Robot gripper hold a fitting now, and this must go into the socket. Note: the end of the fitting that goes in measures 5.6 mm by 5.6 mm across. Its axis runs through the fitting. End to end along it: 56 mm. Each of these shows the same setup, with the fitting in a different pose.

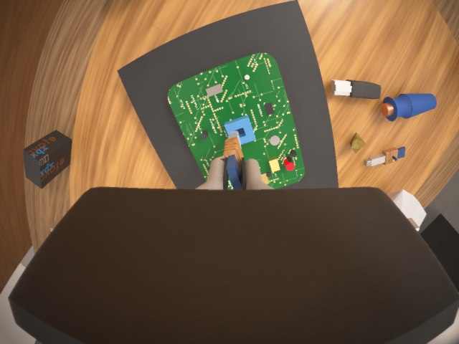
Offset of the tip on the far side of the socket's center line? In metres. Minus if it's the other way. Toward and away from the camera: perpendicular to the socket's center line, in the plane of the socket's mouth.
0.0013

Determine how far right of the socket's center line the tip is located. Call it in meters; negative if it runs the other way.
-0.0038

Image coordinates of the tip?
(234,135)

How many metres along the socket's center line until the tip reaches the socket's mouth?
0.0002 m

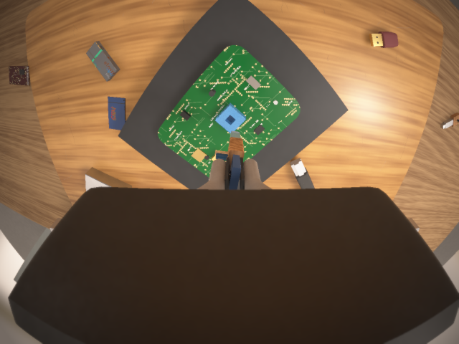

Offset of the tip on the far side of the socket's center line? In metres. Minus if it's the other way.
0.0028

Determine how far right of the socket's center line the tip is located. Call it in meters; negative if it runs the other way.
0.0041

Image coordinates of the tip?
(234,135)

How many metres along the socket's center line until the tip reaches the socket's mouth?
0.0213 m

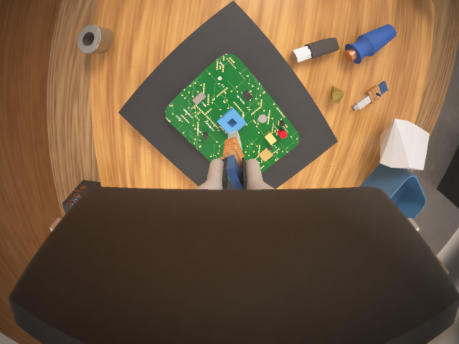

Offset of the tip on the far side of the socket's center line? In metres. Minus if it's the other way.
0.0001

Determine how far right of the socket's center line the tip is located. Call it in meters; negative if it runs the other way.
-0.0001

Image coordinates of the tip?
(234,135)

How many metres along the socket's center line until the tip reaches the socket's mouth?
Unclear at this size: roughly 0.0160 to 0.0340 m. A closer look would settle it.

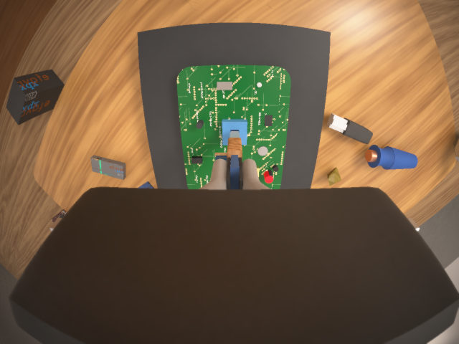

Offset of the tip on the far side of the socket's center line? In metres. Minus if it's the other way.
0.0000

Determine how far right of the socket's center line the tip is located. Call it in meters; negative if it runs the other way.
0.0000

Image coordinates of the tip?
(234,135)

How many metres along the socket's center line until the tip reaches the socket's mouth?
0.0026 m

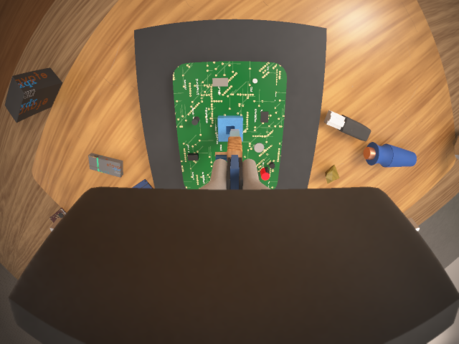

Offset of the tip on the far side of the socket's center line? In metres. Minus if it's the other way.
0.0009

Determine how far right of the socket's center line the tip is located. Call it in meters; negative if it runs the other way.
0.0030

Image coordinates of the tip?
(234,132)

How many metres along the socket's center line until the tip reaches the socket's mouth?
0.0030 m
